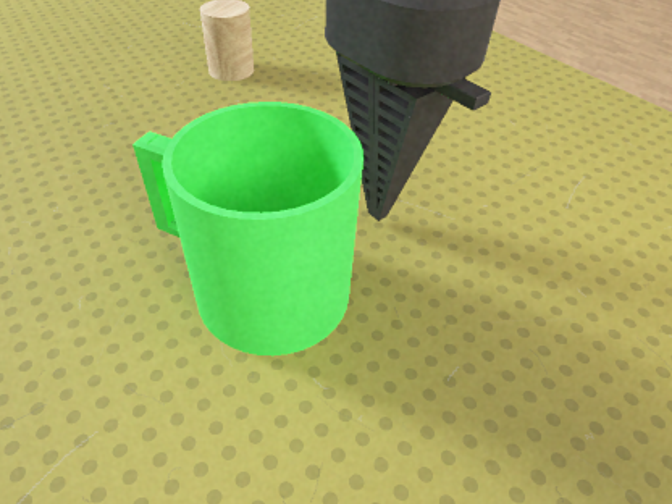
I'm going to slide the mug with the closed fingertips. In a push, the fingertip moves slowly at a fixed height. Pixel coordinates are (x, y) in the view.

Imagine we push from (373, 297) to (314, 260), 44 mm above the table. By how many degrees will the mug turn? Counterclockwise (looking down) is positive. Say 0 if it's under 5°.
0
